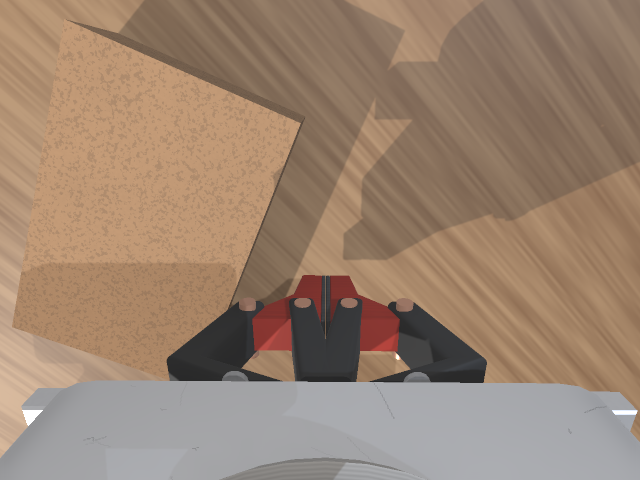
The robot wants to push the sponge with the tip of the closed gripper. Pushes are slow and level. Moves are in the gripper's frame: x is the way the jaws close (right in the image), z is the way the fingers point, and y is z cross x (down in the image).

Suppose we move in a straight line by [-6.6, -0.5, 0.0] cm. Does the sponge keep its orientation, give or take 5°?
No.

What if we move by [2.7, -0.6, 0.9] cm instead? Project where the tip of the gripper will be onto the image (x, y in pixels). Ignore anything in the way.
[402, 261]

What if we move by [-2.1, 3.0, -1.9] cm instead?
[259, 403]
